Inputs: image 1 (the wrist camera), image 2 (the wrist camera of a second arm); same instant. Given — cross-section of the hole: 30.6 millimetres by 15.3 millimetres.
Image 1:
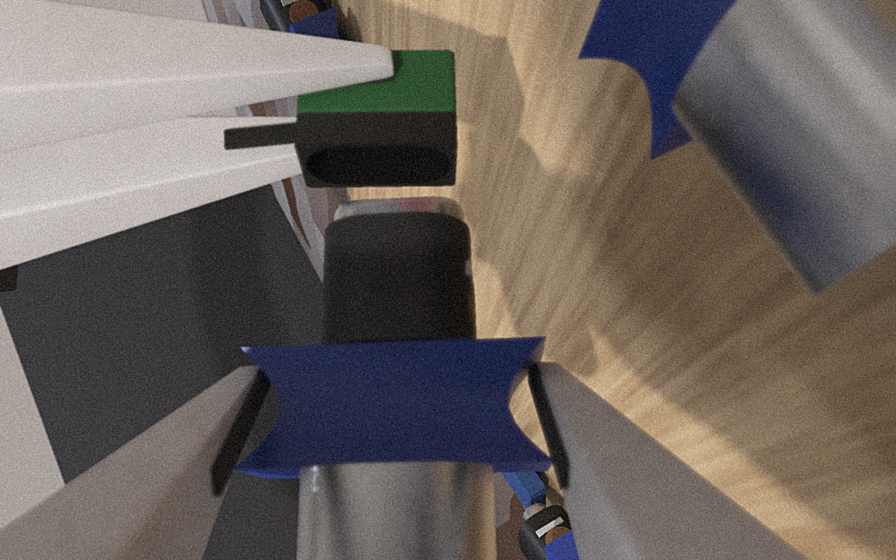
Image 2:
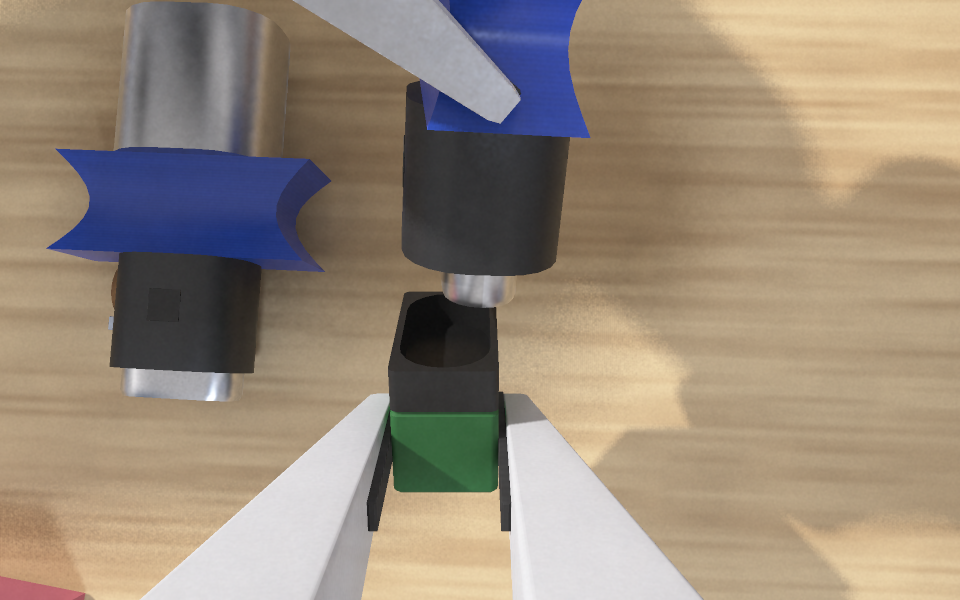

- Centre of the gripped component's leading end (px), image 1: (399, 209)
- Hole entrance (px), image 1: (378, 166)
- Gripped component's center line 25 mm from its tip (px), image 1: (399, 321)
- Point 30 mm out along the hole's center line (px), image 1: (377, 297)
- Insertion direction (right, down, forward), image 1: [-0.03, -0.92, 0.38]
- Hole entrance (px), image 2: (446, 327)
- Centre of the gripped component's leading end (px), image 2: (474, 277)
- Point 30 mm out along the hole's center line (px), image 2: (443, 160)
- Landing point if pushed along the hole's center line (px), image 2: (474, 317)
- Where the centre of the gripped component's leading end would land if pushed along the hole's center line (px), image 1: (399, 177)
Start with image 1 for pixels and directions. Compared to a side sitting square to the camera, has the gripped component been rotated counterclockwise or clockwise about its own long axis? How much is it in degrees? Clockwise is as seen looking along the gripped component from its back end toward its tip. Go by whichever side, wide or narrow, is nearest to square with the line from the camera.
7° counterclockwise
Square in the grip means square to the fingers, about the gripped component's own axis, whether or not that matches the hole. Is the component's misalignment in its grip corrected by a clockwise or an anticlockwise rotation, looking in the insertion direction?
Clockwise
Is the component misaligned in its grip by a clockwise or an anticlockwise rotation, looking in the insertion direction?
Anticlockwise
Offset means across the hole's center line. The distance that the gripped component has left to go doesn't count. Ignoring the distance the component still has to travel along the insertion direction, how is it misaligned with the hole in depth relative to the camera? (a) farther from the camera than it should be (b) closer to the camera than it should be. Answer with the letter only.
a
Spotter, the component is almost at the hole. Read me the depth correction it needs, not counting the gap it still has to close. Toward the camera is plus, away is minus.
+4.7 mm
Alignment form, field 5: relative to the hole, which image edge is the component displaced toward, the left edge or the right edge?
Right edge
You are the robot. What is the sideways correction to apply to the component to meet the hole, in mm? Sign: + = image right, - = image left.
-4.4 mm
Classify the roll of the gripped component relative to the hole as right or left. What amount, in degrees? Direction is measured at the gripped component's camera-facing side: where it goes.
5° left
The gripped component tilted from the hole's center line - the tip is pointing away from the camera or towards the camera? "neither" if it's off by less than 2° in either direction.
Towards
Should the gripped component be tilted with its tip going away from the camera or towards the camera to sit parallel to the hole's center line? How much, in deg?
4° away
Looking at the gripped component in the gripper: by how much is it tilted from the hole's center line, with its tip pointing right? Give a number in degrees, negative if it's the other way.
0
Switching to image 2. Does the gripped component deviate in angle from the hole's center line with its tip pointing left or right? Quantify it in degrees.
4° left
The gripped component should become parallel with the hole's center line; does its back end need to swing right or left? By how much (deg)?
4° left
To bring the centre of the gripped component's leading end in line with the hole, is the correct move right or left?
Left
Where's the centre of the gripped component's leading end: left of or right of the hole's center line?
Right
